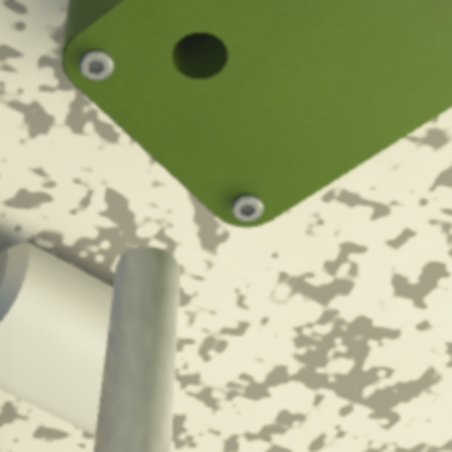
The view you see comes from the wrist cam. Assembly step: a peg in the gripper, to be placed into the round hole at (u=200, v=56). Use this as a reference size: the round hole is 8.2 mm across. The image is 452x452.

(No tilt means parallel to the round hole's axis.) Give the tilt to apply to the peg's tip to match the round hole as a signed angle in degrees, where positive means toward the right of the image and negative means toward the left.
-3°
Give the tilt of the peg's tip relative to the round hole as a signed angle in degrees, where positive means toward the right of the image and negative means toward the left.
+3°
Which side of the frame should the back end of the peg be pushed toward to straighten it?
Right
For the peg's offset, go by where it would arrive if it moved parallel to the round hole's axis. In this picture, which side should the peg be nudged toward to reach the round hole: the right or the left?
It should be nudged toward the right.
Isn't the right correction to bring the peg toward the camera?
Yes
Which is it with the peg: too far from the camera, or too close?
Too far from the camera, 8.9 mm.
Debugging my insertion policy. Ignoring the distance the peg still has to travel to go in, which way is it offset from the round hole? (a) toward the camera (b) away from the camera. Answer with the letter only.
b
